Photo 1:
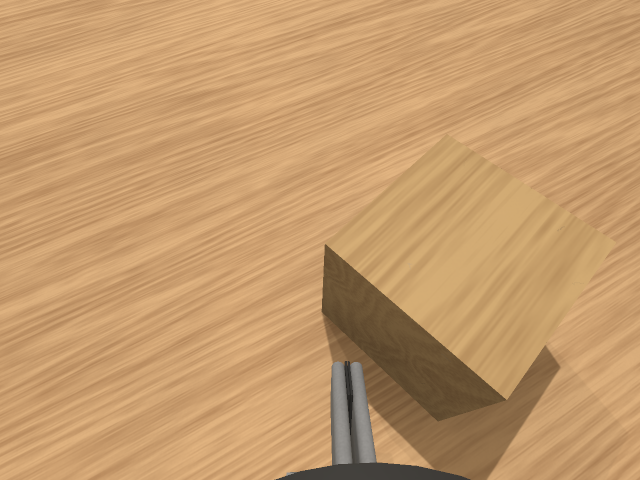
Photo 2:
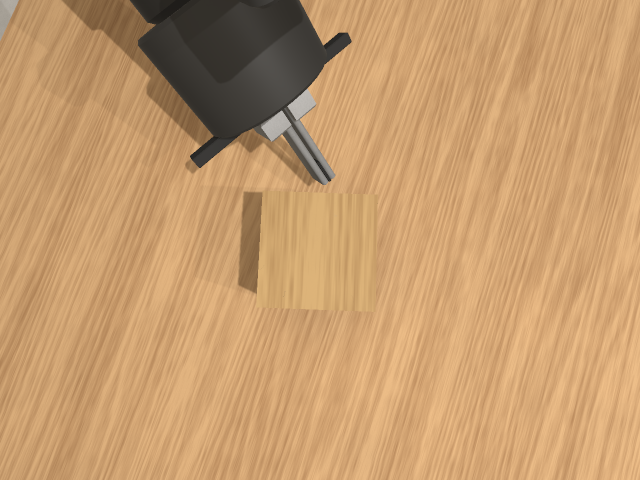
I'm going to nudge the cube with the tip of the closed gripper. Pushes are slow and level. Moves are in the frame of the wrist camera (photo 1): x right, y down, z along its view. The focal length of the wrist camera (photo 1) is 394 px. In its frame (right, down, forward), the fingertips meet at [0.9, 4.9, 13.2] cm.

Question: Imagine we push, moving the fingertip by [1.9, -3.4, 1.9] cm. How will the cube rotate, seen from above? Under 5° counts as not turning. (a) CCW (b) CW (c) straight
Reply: b

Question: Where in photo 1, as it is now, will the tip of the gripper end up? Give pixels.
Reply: [391, 279]

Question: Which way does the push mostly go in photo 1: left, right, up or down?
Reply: up

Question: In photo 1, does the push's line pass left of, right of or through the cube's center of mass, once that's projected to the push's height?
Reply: Left of it
